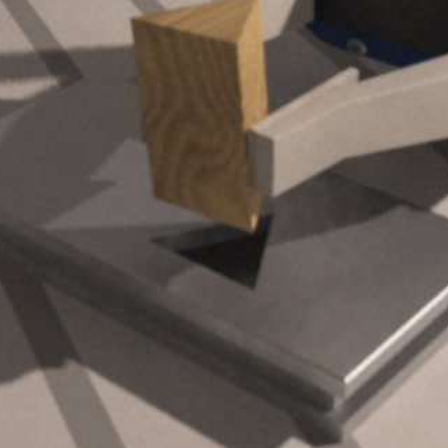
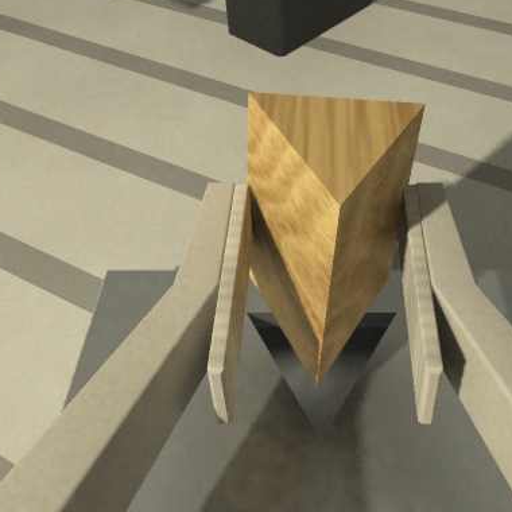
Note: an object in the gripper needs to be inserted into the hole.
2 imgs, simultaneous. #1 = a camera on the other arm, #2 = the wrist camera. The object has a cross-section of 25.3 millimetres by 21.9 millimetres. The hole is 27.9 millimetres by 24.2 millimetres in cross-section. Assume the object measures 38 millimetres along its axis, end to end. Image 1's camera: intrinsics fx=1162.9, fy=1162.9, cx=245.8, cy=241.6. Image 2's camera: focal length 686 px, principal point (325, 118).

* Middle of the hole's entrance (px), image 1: (225, 246)
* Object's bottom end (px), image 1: (225, 198)
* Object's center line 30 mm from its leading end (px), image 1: (212, 55)
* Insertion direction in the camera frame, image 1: [0.00, 0.83, 0.56]
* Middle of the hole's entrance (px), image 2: (321, 350)
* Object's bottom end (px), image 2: (317, 306)
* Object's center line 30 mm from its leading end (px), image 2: (333, 171)
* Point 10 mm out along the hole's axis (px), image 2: (321, 315)
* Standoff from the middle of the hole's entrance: 11.9 mm
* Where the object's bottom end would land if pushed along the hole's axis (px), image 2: (317, 349)
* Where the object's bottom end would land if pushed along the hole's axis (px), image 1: (226, 248)
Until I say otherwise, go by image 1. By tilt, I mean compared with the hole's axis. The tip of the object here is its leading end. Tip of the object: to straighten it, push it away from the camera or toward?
Away
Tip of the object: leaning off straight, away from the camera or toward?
Toward
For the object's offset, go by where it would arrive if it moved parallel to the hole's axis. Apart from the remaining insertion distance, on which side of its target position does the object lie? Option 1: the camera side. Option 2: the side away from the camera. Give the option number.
1
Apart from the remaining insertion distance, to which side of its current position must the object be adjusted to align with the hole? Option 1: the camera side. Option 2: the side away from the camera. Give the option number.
2
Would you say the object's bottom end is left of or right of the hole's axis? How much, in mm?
Right, 0.2 mm
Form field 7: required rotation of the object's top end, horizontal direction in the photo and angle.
Right, 4°
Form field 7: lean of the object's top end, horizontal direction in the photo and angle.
Left, 4°
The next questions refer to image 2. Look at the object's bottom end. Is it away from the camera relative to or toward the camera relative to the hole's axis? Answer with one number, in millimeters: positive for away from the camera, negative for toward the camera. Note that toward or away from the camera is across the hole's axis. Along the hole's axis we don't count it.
0.4
